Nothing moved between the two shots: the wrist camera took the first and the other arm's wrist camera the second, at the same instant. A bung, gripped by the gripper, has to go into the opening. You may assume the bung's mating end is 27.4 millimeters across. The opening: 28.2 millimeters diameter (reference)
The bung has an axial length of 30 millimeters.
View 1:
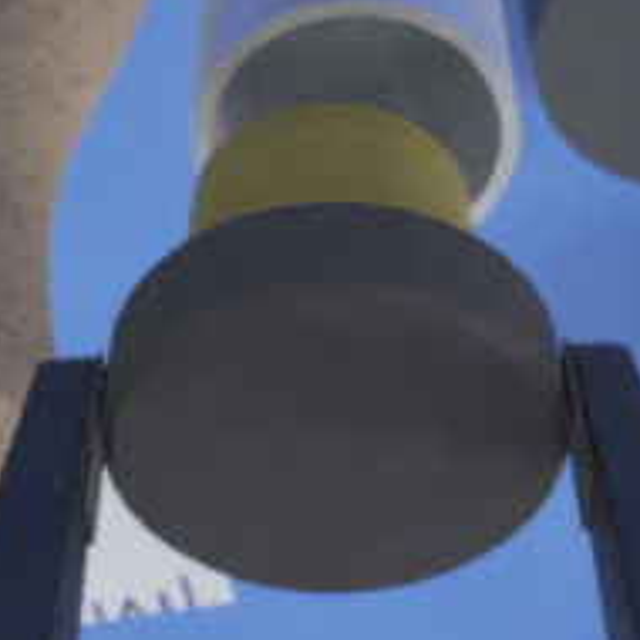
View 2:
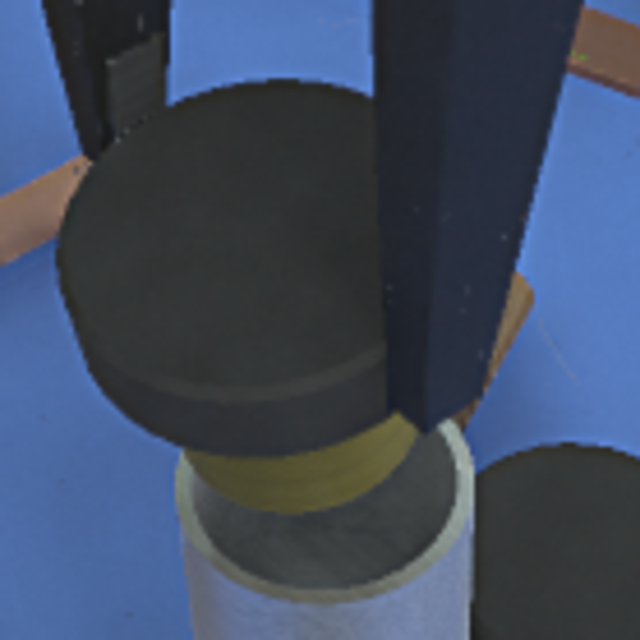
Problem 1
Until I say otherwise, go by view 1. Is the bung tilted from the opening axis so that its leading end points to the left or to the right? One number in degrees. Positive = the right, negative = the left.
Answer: 0.5
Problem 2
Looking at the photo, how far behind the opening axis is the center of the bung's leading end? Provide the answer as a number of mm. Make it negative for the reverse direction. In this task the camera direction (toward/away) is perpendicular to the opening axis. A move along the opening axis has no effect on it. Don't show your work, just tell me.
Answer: 0.6
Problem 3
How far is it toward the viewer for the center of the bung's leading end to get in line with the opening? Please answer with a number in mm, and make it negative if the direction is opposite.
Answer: 0.6
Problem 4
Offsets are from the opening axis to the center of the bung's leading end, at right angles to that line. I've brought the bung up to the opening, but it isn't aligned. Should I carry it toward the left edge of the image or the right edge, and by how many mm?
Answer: The right edge, 2.8 mm
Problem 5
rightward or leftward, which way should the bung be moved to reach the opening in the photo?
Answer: rightward
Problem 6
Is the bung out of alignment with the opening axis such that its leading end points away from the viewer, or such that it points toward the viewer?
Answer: Toward
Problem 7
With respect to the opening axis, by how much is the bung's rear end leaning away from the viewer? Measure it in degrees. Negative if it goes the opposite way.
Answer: 6.8
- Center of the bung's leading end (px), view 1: [329, 209]
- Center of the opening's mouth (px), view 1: [355, 140]
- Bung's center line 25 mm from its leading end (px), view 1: [334, 415]
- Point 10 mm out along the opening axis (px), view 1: [358, 201]
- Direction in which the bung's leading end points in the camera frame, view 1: [0.01, -0.63, 0.77]
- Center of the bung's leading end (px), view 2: [299, 407]
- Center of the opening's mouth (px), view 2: [324, 480]
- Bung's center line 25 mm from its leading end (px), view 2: [264, 256]
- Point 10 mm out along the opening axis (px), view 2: [321, 421]
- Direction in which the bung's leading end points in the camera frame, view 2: [0.11, 0.57, 0.81]
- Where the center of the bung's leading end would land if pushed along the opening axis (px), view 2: [302, 468]
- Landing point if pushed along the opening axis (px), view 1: [327, 146]
